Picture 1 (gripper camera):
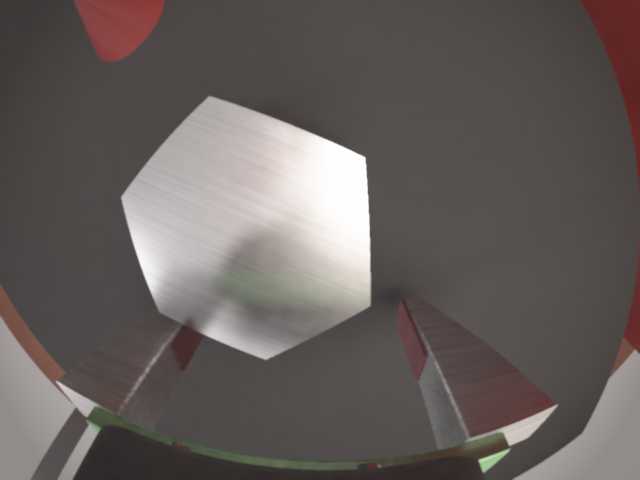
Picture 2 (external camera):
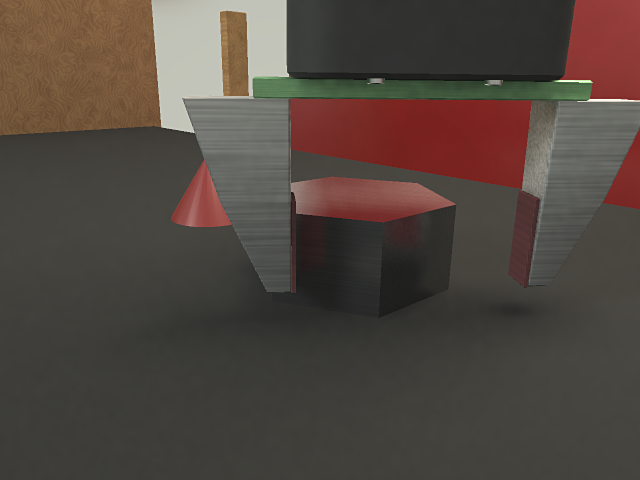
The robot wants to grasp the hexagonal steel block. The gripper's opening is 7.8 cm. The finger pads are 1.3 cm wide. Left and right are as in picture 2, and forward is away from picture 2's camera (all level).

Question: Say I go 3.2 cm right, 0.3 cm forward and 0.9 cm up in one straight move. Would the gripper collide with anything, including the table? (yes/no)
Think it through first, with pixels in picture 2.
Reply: Path of the gripper's tip: (407, 283) to (499, 256)
Height above the table: 1.1 cm to 2.1 cm
After 0.7 cm, a finger hits the hexagonal steel block at (309, 214).
Answer: yes
